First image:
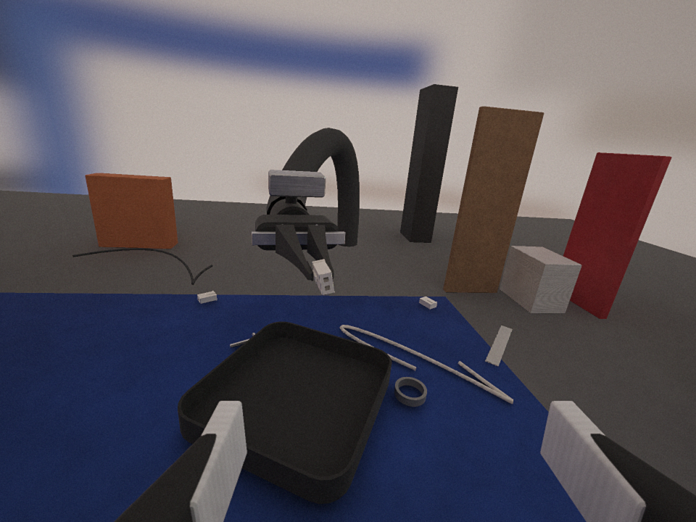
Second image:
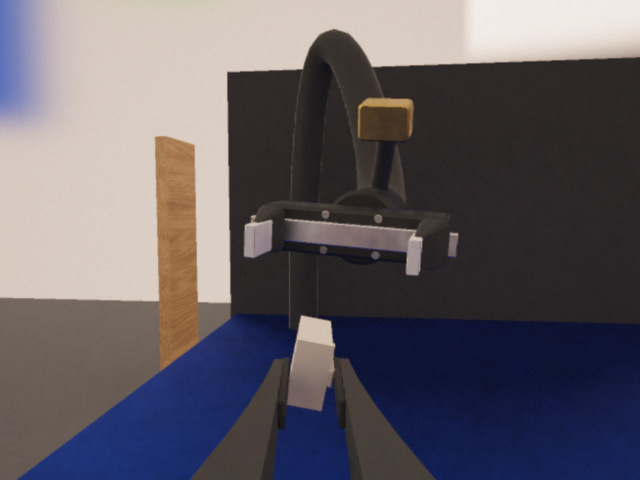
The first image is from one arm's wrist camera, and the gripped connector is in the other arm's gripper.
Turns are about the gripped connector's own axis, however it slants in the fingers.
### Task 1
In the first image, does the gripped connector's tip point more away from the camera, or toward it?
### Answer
toward

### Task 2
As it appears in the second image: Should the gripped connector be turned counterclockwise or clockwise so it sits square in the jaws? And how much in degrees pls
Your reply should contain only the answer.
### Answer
11° counterclockwise

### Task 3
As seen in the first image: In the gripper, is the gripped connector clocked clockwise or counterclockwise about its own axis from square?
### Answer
counterclockwise
